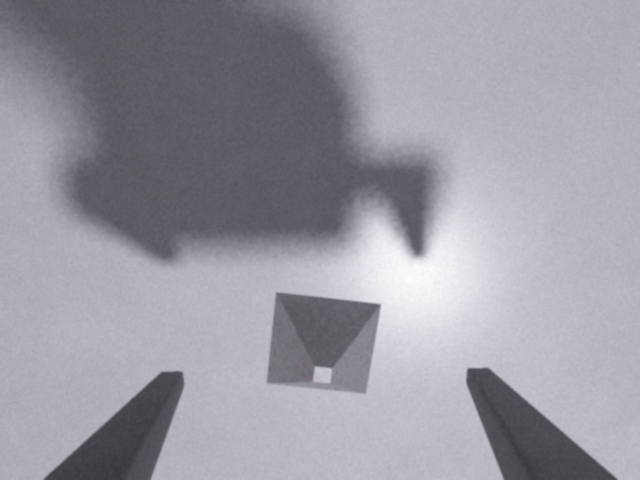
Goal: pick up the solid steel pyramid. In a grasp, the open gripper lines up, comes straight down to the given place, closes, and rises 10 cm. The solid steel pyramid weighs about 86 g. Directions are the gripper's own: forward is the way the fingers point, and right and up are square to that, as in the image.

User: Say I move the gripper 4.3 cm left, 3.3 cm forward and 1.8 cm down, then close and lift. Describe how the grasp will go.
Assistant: A finger hits the solid steel pyramid on the way in.
